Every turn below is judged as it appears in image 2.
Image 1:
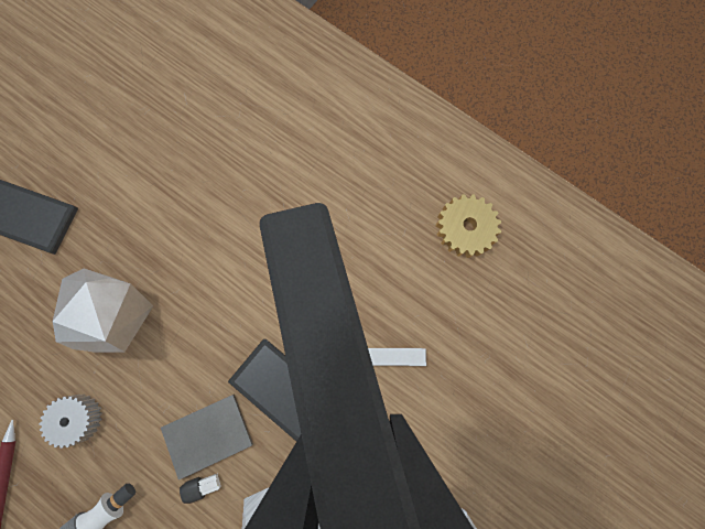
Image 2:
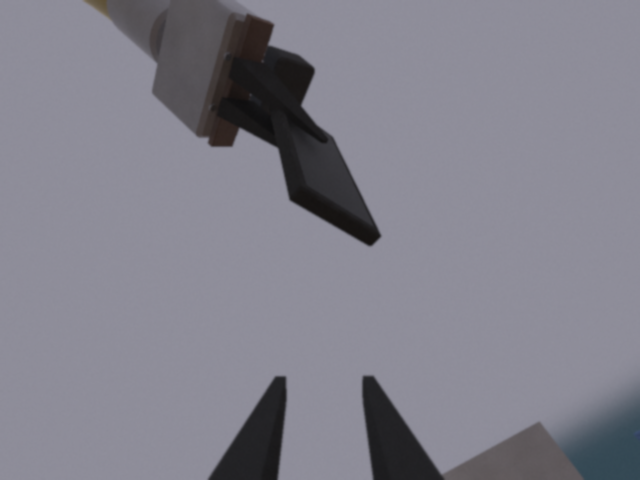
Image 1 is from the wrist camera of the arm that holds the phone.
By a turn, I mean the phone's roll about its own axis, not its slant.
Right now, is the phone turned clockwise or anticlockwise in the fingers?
clockwise
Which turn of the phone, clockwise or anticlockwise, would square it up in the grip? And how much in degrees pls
anticlockwise, 15°
